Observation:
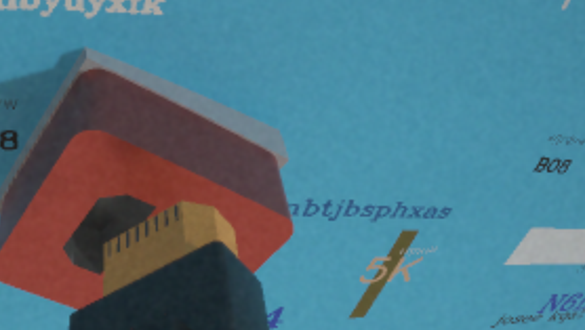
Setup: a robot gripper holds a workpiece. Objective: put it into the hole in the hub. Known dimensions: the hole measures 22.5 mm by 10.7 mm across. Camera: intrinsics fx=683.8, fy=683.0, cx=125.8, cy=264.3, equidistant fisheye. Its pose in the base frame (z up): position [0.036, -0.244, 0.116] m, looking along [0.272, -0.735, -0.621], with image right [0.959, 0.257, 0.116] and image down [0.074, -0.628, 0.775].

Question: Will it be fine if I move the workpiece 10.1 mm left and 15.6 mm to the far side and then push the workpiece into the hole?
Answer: No. Roll the workpiece 22° counterclockwise, as seen from its rear end. Then make that move, and push it straight in.
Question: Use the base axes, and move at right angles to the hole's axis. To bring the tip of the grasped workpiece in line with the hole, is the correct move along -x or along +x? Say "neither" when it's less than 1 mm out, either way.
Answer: -x
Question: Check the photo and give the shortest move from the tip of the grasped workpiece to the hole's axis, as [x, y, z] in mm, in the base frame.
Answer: [-5.7, -17.8, -0.1]
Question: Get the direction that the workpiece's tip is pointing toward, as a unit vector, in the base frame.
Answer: [0.13, -0.03, -0.99]
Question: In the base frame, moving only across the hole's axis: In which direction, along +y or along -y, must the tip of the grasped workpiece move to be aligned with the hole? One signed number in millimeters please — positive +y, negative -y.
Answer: -17.8
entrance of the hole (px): (103, 233)
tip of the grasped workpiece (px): (160, 239)
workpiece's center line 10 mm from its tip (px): (162, 285)
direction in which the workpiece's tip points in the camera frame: [0.00, -0.74, 0.68]
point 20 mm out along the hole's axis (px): (101, 312)
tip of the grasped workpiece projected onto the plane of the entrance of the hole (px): (156, 172)
